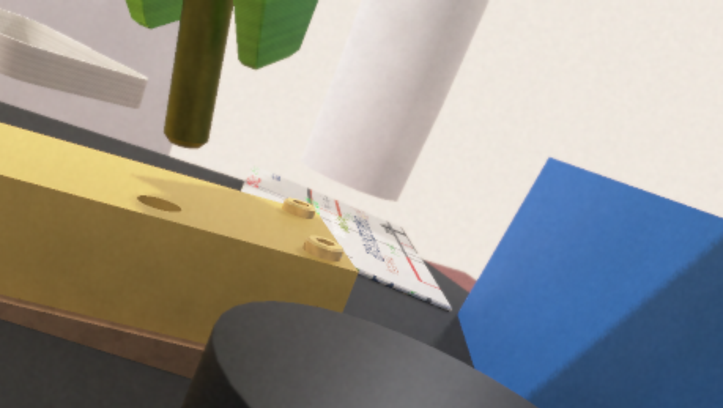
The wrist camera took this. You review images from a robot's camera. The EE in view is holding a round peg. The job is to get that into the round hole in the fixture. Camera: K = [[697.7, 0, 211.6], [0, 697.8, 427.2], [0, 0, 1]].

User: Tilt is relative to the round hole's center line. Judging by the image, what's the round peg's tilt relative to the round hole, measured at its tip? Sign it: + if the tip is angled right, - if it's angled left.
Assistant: 4.6°

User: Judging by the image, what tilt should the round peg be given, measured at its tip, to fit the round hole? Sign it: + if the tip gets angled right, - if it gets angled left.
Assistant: -4.6°

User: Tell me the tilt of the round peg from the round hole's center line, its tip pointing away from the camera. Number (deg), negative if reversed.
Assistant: +4.1

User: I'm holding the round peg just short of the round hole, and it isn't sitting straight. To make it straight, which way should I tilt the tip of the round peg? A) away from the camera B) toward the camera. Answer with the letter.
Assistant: B

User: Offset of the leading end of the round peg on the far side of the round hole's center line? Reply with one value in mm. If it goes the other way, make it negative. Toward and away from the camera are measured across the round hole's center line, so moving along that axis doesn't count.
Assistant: -1.2

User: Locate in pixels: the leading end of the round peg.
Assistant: (184, 144)

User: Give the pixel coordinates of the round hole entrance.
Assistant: (159, 203)

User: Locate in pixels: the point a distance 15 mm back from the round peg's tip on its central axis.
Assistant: (202, 39)

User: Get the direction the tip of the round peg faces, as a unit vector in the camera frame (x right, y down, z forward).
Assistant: [-0.19, 0.81, 0.56]

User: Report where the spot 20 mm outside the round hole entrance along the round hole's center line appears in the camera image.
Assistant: (189, 75)

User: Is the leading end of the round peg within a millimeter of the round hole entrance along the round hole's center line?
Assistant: No

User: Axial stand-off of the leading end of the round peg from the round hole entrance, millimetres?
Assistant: 10.4 mm

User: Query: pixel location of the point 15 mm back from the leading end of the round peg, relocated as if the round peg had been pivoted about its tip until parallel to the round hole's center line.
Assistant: (210, 40)

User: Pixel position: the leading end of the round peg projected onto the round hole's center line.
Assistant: (174, 139)

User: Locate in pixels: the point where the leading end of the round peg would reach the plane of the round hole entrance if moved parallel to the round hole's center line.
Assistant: (168, 208)
